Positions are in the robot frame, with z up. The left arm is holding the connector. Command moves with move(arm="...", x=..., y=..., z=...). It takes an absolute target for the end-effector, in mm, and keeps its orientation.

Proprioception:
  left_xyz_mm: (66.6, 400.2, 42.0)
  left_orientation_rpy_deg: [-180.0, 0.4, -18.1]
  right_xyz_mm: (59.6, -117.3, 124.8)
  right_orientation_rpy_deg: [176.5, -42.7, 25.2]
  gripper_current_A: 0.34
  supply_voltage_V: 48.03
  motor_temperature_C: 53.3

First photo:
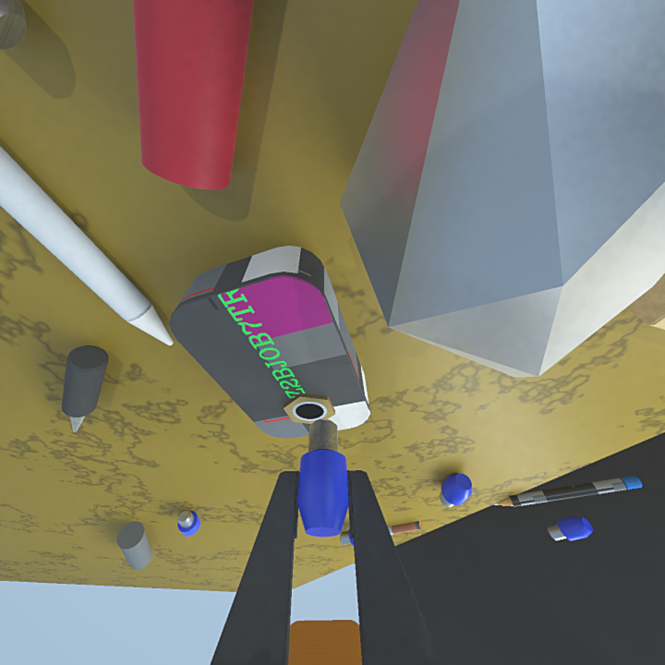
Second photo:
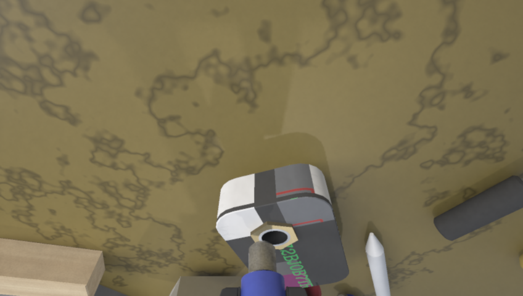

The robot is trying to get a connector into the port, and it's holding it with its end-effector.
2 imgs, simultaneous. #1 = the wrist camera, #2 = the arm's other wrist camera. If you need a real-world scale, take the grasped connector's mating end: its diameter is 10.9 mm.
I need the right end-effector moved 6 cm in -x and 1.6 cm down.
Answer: move(arm="right", x=-0.4, y=-117.3, z=108.8)

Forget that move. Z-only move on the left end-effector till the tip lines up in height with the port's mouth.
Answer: move(arm="left", x=66.6, y=400.2, z=37.6)

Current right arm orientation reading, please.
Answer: [176.5, -42.7, 25.2]
